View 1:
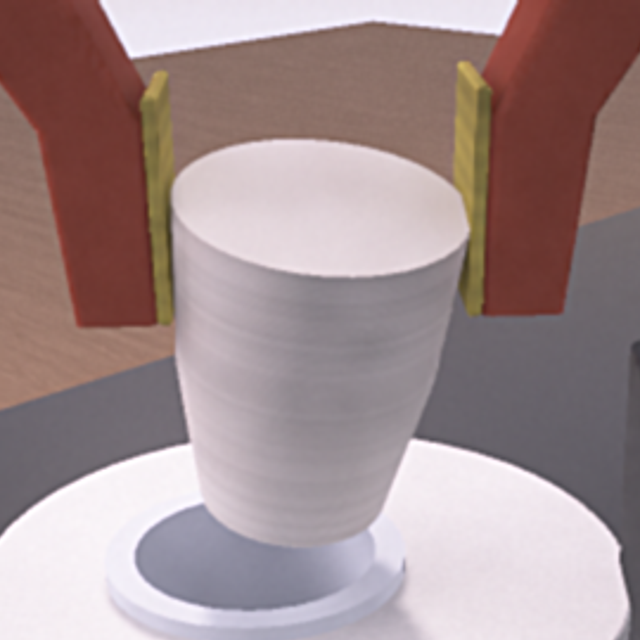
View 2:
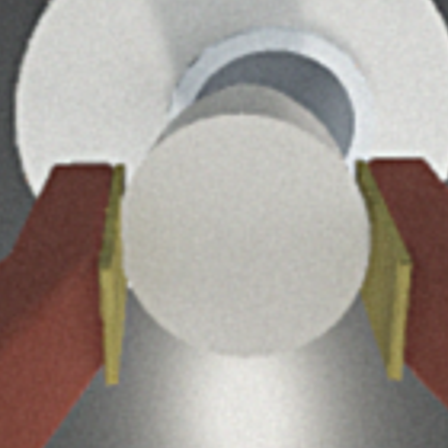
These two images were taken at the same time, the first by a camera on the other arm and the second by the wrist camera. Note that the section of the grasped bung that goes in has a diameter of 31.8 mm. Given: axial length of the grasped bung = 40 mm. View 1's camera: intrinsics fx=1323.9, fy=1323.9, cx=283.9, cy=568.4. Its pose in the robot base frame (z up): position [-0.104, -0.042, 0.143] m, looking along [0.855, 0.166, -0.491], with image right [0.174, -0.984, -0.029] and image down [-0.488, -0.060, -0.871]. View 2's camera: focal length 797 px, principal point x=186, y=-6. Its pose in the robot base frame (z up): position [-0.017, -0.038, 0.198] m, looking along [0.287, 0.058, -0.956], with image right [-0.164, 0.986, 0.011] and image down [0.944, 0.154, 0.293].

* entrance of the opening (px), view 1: x=254, y=548
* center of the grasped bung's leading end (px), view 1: x=292, y=486
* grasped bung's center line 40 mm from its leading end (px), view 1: x=321, y=203
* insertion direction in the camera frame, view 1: [0.03, 0.87, 0.49]
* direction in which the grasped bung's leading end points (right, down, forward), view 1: [-0.08, 0.75, 0.65]
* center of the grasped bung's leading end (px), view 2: x=248, y=150
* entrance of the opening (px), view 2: x=271, y=128
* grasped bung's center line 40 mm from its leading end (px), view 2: x=241, y=237
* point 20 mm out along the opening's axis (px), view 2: x=284, y=181
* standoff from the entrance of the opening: 9.1 mm
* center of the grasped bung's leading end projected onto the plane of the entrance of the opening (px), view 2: x=244, y=128
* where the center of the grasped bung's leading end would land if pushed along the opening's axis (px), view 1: x=294, y=547
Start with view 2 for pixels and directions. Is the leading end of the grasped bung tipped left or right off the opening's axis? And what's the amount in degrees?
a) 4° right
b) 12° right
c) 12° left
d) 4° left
a
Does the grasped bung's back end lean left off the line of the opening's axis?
yes
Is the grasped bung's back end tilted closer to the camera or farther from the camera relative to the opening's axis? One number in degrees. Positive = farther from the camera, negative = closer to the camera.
-13
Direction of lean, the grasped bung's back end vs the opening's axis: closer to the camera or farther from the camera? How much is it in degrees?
closer, 13°
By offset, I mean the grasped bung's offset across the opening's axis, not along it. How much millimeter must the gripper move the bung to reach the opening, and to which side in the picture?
5.2 mm to the right
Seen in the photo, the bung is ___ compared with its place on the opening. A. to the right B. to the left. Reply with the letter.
B
